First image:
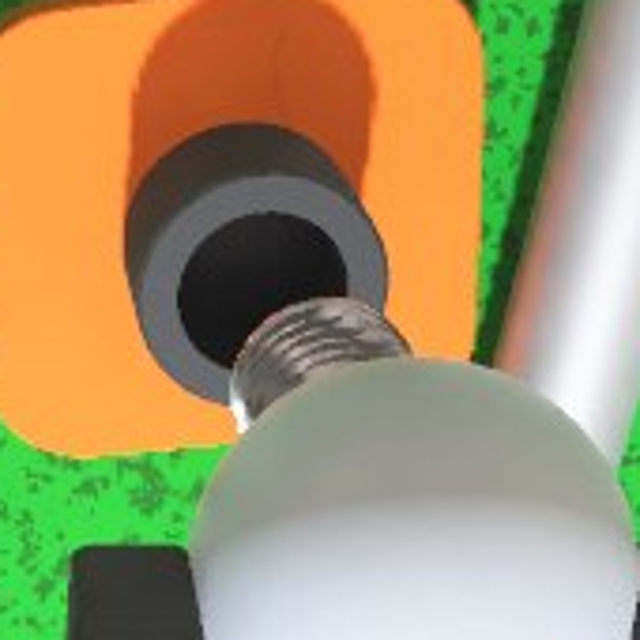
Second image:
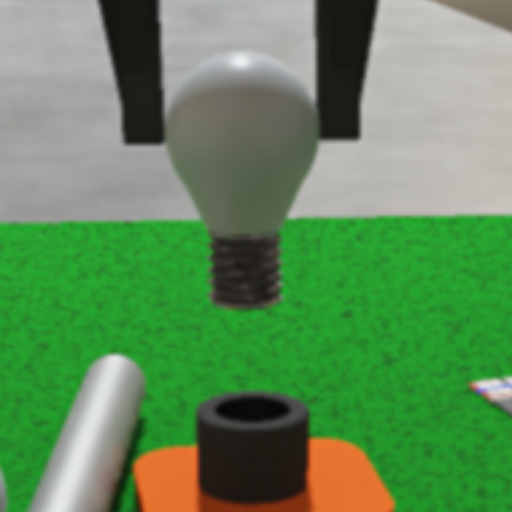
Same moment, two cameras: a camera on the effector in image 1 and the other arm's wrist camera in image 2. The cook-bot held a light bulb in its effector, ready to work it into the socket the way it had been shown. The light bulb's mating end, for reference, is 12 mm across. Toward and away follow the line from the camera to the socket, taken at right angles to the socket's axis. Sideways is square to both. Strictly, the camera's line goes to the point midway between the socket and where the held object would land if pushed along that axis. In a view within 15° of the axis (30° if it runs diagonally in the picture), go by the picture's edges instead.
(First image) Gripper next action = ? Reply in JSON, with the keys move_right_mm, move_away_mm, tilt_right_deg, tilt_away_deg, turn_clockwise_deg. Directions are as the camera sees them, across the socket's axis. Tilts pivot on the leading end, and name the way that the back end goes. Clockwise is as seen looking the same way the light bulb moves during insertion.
{"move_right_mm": -1.2, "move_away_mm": 0.4, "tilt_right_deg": 0, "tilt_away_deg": -2, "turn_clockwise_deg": 0}
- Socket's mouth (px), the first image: (262, 294)
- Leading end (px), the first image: (319, 378)
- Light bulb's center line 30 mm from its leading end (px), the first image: (421, 611)
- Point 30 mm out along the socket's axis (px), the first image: (335, 464)
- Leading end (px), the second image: (245, 301)
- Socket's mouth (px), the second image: (252, 409)
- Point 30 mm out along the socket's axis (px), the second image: (250, 228)
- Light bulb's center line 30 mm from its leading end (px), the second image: (241, 108)
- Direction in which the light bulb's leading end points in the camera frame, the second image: [0.01, 0.93, 0.38]
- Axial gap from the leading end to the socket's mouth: 18 mm
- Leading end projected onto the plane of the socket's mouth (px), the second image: (247, 411)
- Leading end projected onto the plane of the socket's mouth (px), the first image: (276, 283)
